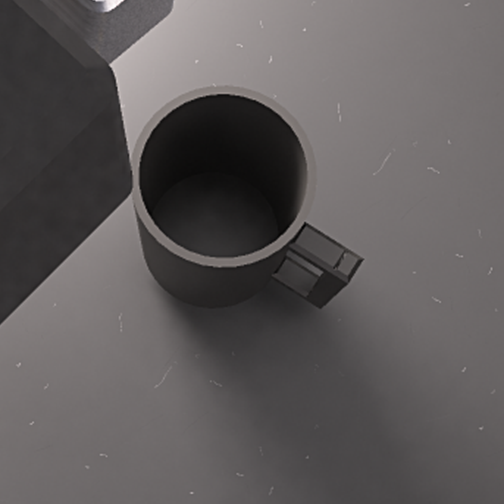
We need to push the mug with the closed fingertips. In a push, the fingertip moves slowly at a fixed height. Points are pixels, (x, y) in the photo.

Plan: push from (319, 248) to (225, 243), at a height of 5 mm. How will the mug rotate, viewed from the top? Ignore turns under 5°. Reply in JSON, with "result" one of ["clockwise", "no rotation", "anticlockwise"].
{"result": "no rotation"}

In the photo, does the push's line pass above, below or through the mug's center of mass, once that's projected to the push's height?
Through it

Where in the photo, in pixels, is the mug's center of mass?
(228, 221)

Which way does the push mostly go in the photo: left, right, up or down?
left
